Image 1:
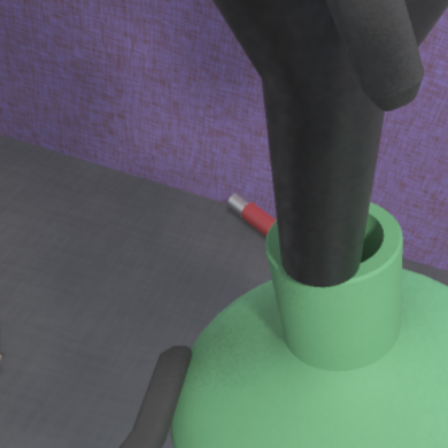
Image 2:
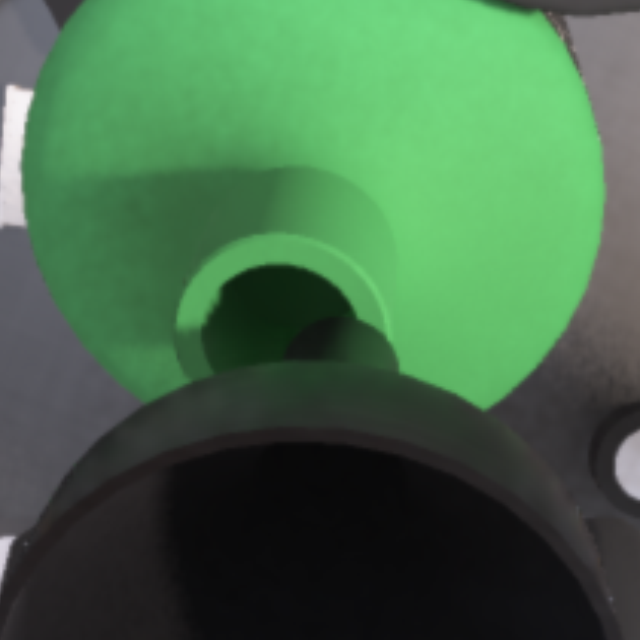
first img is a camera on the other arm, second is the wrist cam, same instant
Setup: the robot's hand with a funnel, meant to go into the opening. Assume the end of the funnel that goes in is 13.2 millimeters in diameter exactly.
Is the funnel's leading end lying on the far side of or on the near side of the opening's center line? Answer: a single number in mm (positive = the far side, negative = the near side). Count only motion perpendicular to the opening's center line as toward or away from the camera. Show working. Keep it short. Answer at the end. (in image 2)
Image 2: tip at x=340, y=372, opening at x=281, y=338
Image 1: tip at x=321, y=259, opening at x=334, y=235
Let g be the gap along the axis, d the offset away from image 2's camera, and s the offset to the right in image 2
s ≈ 5.8 mm
In image 2 it looks 1.8 mm out along the axis: 0.43 g + 0.9 d - 0.04 s = 1.8
In image 1 it looks -3.1 mm out along the axis: 0.77 g + 0.01 d - 0.63 s = -3.1
Solving: g = 0.7 mm, d = 1.9 mm
=> 1.9
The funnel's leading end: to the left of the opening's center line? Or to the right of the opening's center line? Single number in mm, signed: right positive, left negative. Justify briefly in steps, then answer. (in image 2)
Tip at x=340, y=372, opening at x=281, y=338
Gap along the axis ≈ 0.7 mm
Pushed straight in, it lands at x=341, y=369
Its miss has a component of 64.6 px right
Scale that way ≈ 11.22 px/mm
Offset = 64.6 / 11.22 = 5.8 mm
=> 5.8
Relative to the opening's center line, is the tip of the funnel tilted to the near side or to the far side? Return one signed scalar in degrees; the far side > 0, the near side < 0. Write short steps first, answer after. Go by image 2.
Tip at x=340, y=372
30 mm back along its center line: x=326, y=517
If it were straight, that would be at x=314, y=554
The difference has a component of 37.5 px to the near side
At about 11.93 px/mm, that's 37.5 / 11.93 = 3.1 mm
Its rear end leans asin(3.1 / 30) = 6° that way, so its tip points to the far side
=> 6
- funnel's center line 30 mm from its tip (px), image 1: x=327, y=33
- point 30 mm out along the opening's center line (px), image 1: x=314, y=16
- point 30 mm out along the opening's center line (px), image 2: x=240, y=512
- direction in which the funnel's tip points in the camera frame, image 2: [-0.02, -0.34, 0.94]
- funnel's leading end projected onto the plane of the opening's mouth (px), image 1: x=321, y=263
